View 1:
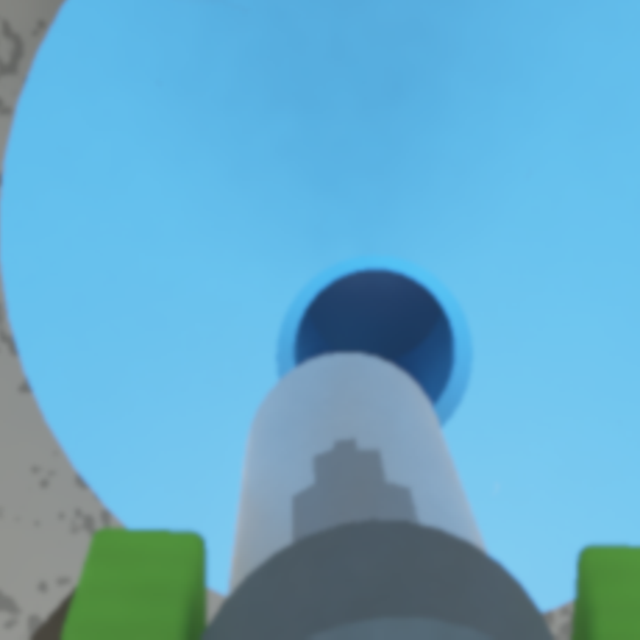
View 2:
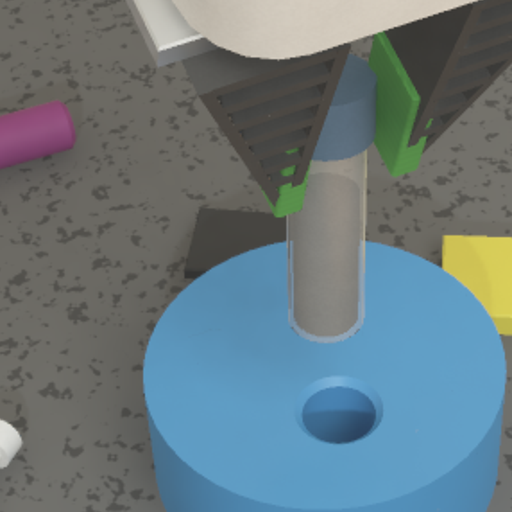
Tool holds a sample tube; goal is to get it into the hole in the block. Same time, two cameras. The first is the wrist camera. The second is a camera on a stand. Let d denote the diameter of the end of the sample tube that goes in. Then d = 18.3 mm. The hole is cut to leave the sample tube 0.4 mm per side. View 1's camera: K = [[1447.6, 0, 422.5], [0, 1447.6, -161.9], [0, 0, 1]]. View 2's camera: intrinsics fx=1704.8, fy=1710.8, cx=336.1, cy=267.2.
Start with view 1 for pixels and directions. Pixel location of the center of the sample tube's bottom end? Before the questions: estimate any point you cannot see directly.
(344, 452)

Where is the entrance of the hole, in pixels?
(374, 355)

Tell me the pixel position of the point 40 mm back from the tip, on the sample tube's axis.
(363, 620)

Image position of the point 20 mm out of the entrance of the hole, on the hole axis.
(374, 411)

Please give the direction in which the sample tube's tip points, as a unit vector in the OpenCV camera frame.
[-0.09, 0.14, 0.99]

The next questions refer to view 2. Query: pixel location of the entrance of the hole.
(338, 409)

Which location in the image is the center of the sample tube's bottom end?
(326, 320)

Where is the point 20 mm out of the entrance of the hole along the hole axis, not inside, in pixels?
(337, 356)

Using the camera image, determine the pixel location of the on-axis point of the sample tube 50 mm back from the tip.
(326, 151)

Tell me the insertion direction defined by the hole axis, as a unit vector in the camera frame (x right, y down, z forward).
[0.01, 0.71, 0.70]

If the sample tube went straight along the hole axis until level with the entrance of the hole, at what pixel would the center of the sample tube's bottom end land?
(328, 411)

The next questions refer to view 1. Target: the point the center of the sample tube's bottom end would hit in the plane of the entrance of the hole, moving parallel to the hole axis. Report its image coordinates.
(351, 349)

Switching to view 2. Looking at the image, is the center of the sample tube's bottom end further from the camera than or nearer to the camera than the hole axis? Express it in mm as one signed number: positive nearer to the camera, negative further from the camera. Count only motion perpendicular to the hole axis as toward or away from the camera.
1

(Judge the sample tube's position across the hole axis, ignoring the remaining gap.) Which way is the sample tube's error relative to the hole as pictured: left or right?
Left

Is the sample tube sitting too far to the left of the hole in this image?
Yes

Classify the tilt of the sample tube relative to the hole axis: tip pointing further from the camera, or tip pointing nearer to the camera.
Nearer

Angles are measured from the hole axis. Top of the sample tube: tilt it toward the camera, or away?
Toward

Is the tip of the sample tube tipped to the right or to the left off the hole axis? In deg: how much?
Left, 1 degree

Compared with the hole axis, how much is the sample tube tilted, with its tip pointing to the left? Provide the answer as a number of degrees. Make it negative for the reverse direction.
1
